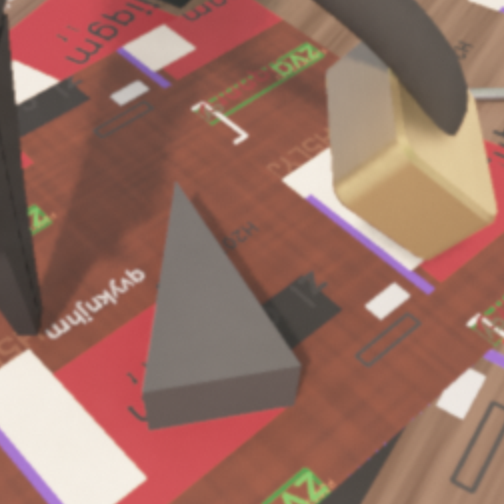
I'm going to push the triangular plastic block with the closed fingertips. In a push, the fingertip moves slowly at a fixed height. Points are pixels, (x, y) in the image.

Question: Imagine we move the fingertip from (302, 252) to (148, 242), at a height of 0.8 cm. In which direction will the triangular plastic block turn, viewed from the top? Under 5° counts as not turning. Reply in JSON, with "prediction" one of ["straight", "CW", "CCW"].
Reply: {"prediction": "CCW"}

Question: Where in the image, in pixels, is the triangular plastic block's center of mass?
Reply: (205, 328)
